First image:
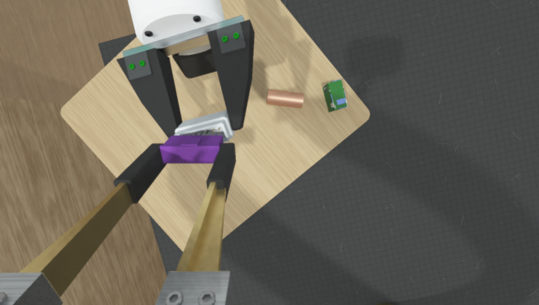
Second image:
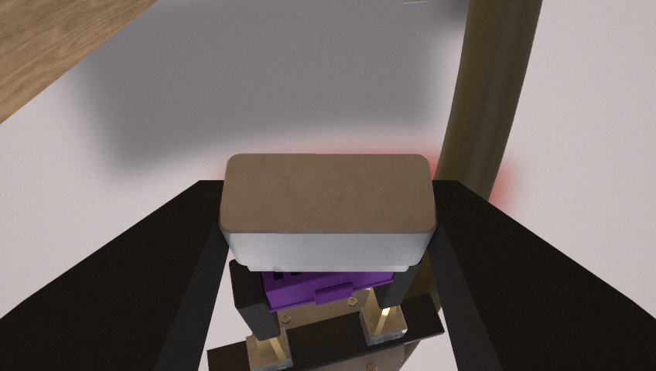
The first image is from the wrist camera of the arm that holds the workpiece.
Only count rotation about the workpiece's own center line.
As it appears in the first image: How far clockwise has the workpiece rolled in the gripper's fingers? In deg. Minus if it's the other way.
0.0
